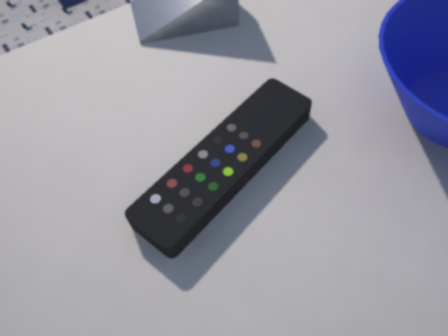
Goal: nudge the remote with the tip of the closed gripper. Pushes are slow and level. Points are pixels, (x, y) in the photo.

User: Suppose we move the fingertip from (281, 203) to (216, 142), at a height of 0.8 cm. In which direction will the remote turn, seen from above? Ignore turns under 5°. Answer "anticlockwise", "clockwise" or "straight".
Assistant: anticlockwise
